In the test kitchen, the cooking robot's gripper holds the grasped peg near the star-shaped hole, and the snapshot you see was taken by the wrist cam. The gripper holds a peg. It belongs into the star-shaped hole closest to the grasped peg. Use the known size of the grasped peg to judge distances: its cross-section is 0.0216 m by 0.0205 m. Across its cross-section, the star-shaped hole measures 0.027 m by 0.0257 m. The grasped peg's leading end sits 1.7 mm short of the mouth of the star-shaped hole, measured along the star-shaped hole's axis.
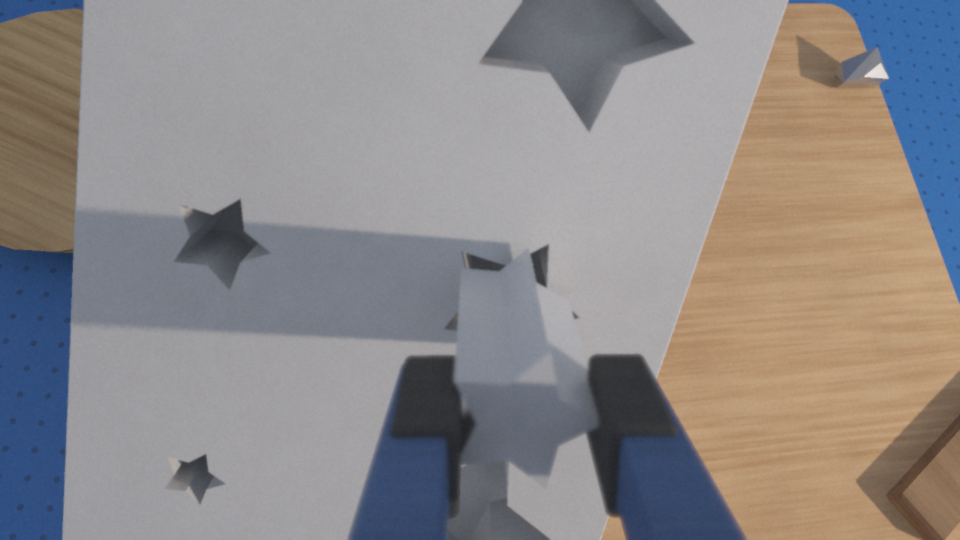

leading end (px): (509, 300)
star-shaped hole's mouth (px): (509, 303)
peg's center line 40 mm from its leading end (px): (520, 408)
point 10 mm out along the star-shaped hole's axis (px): (512, 324)
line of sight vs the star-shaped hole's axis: 23°
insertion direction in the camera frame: [0.00, -0.34, 0.94]
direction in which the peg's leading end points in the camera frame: [0.00, -0.34, 0.94]
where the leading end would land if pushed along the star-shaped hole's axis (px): (509, 297)
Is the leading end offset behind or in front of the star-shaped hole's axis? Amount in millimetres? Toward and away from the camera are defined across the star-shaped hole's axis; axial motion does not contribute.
in front, 1.3 mm
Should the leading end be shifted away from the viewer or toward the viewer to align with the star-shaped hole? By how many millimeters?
away, 1.3 mm
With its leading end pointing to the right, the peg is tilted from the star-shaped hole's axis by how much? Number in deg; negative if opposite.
0
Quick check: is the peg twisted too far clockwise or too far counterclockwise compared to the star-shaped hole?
counterclockwise
